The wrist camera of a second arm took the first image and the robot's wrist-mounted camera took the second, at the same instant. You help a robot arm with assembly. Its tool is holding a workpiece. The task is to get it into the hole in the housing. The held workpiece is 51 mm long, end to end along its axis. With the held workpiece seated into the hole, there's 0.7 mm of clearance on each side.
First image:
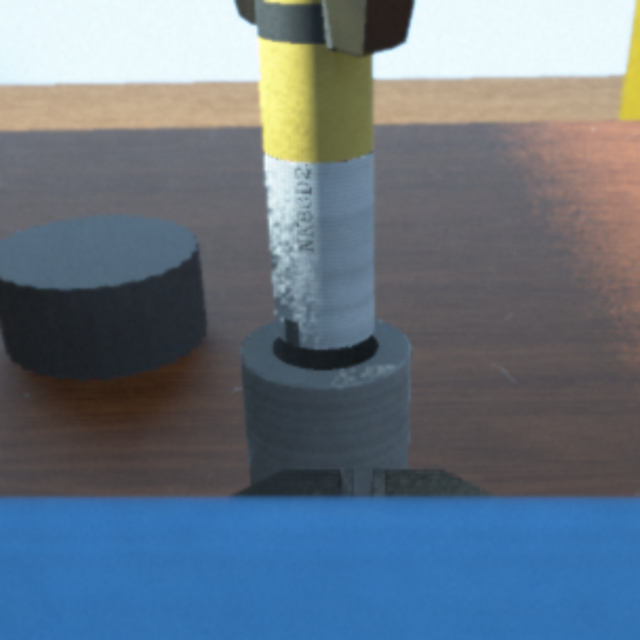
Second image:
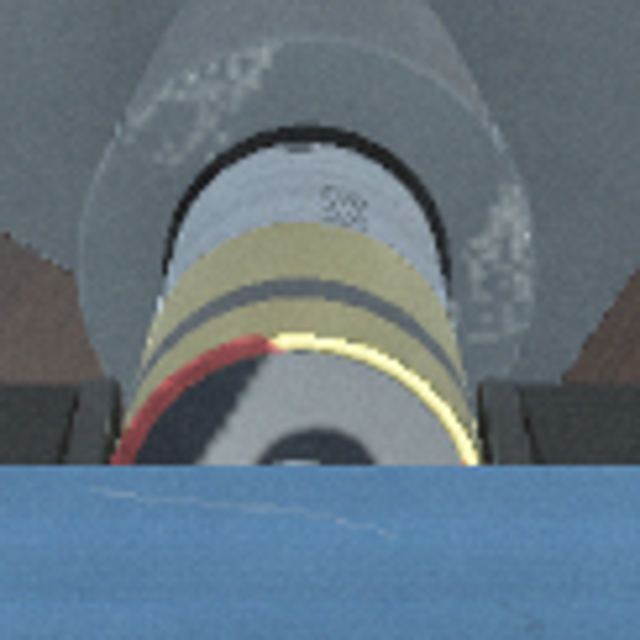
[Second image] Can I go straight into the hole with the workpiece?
Yes. It's lined up and straight, so slide it straight in.
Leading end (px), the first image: (325,330)
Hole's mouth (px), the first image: (325,345)
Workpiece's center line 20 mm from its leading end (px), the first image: (320,192)
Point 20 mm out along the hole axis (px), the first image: (321,211)
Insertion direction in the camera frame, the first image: [0.01, 0.82, 0.57]
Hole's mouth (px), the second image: (306,269)
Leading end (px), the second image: (305,275)
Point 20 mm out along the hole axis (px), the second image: (307,344)
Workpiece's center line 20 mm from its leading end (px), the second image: (303,353)
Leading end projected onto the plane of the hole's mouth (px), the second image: (305,267)
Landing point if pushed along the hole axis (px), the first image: (325,345)
